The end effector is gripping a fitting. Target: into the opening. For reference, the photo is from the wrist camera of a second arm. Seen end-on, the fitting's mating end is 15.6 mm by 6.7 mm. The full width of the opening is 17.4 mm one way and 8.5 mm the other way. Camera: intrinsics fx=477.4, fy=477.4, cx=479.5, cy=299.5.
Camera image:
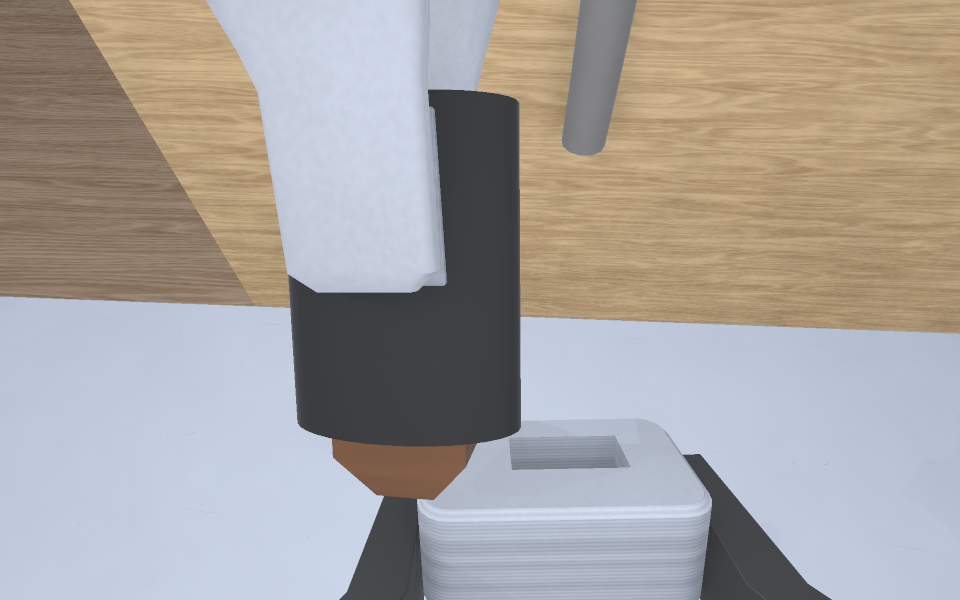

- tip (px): [409, 491]

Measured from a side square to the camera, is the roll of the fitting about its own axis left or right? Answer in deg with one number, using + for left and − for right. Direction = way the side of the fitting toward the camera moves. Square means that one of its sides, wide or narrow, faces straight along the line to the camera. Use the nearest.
20

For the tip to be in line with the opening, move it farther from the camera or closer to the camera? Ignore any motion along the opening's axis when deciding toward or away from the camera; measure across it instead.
farther

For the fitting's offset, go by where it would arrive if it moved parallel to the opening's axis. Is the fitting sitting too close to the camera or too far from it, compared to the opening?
Too close
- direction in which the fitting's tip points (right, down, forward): [0.02, 0.99, 0.12]
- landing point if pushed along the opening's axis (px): [412, 531]
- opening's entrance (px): [566, 451]
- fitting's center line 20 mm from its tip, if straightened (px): [396, 333]

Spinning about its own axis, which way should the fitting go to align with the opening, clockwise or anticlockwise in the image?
It should go anticlockwise.

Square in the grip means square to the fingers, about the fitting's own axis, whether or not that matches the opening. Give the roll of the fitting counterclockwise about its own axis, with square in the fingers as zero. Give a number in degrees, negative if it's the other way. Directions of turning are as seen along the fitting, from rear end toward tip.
0

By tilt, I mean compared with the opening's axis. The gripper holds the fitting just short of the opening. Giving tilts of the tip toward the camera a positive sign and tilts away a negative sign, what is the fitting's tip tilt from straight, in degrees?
+9°

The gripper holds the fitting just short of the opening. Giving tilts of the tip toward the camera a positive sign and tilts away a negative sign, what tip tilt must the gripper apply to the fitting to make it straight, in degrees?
-9°
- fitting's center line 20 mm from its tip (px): [403, 326]
